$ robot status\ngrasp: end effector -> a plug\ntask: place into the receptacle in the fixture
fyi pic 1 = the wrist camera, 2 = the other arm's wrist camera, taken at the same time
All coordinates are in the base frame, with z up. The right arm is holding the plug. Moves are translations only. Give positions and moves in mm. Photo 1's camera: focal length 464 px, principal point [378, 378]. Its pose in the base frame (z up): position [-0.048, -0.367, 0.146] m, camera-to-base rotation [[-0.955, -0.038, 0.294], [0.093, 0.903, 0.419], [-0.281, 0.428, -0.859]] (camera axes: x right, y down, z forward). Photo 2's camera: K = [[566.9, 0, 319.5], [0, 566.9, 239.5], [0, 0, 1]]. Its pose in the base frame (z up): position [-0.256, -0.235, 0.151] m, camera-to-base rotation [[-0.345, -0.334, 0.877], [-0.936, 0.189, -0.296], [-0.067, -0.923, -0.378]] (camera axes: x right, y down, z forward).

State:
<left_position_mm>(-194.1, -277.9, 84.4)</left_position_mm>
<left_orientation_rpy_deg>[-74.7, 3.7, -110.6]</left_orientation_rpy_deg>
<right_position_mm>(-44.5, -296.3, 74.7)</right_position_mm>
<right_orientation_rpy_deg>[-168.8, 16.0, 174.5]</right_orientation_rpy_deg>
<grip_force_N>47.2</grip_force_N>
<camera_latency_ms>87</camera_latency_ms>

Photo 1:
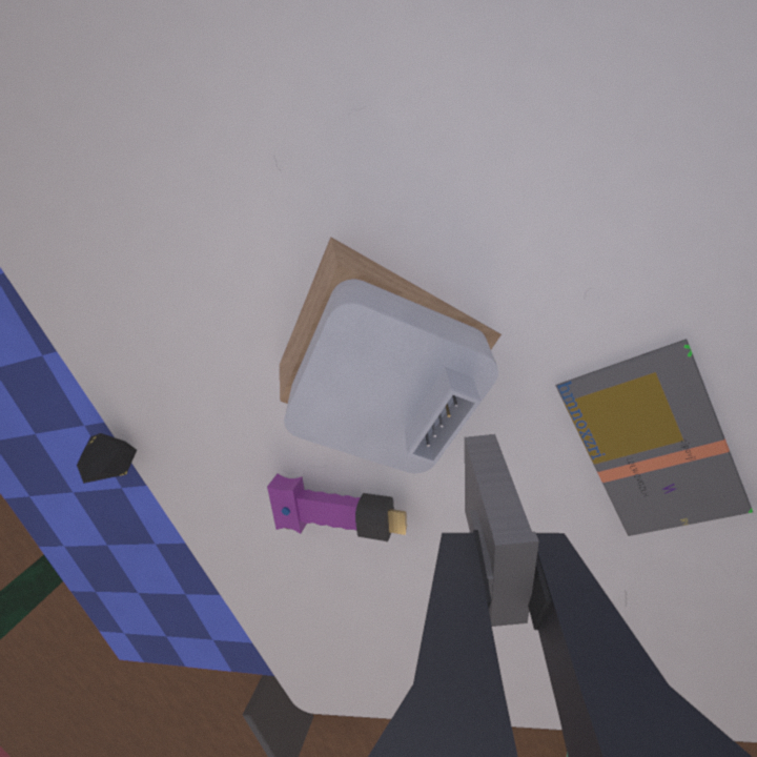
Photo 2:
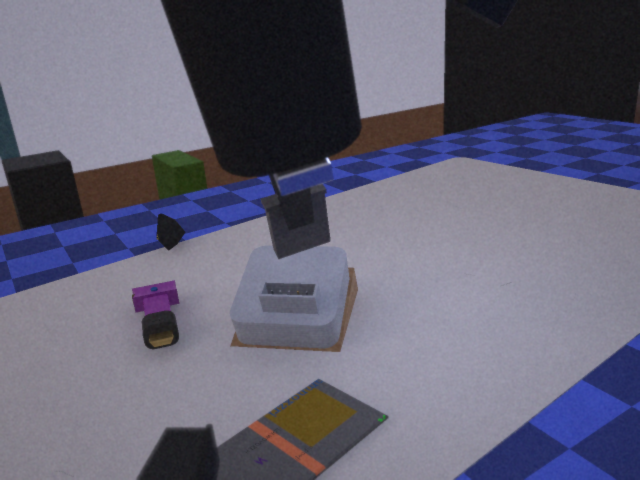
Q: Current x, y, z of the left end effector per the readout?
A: (-194.1, -277.9, 84.4)

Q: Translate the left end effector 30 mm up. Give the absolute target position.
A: (-194.1, -277.9, 114.4)
